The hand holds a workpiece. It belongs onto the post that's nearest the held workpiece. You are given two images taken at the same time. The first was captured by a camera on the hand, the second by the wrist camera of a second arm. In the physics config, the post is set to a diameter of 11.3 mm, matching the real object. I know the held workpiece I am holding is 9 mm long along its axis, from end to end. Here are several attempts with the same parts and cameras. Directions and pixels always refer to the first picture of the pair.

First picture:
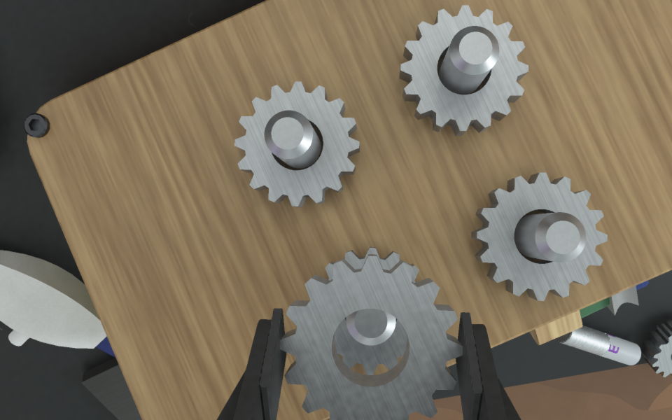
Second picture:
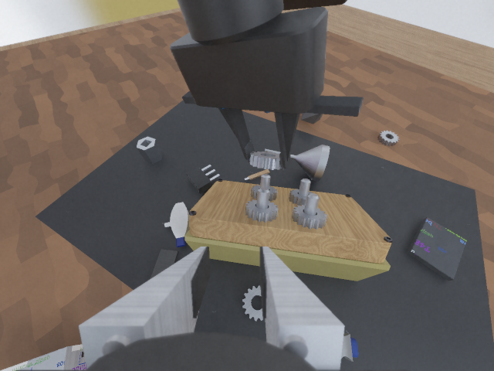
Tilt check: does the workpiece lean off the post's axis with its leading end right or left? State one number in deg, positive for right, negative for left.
0
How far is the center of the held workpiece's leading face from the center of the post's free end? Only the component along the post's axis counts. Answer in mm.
23.1 mm

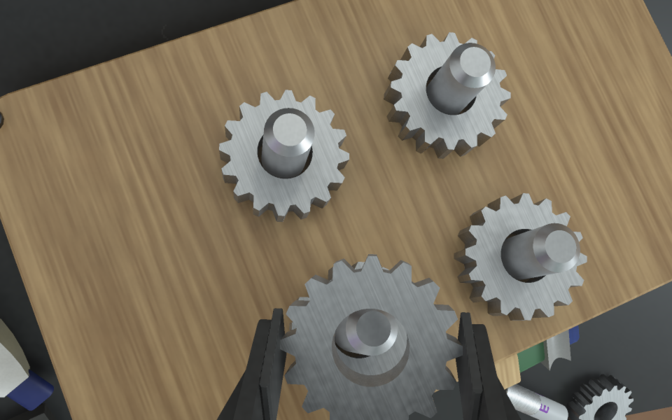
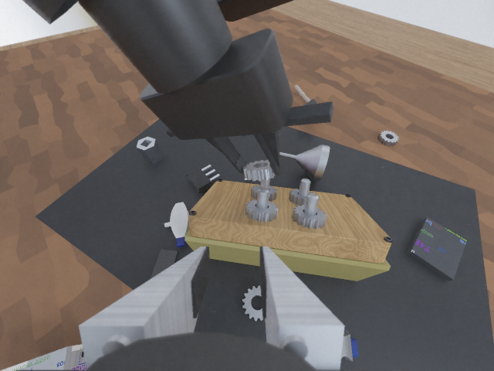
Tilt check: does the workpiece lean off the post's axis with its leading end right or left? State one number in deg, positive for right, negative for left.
+11
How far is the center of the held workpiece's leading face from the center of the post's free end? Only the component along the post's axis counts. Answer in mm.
13.7 mm

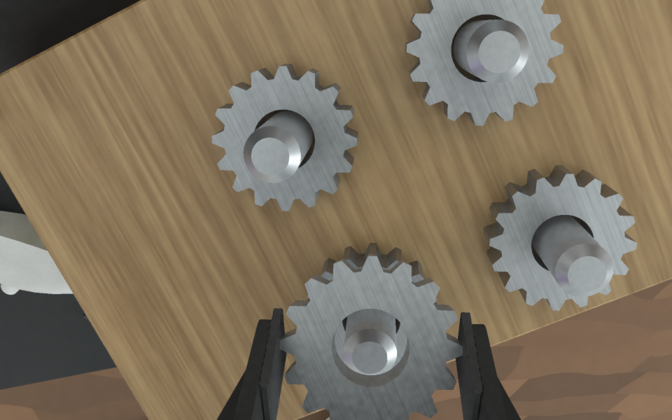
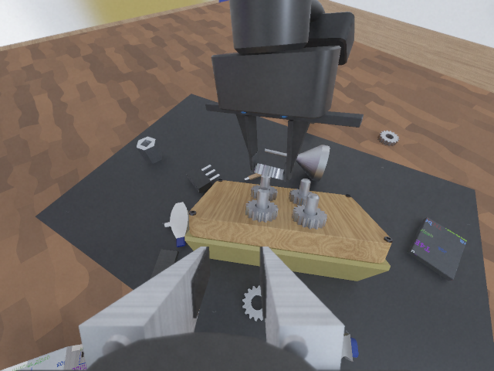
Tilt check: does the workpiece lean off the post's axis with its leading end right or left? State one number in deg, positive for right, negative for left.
0
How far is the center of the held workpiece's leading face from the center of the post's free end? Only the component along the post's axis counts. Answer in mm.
10.1 mm

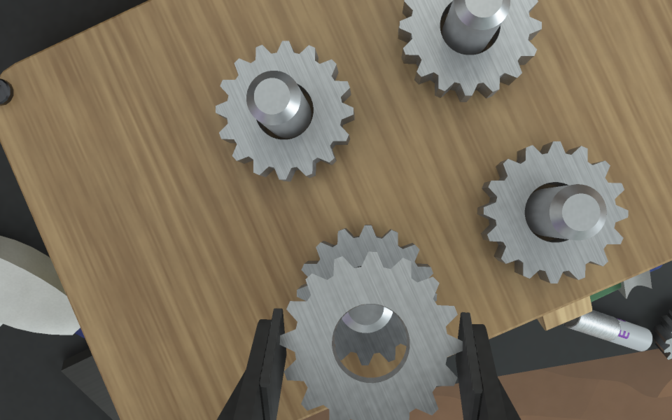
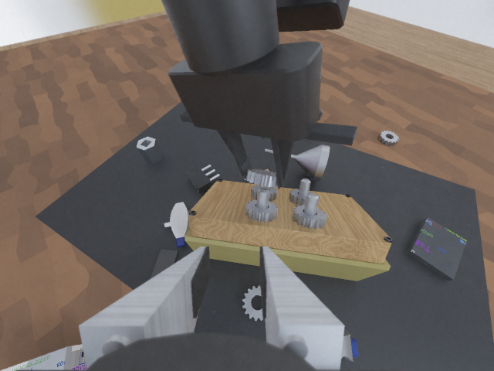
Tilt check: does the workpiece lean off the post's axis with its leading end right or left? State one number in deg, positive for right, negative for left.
0
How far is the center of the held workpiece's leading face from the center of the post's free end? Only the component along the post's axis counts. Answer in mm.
7.9 mm
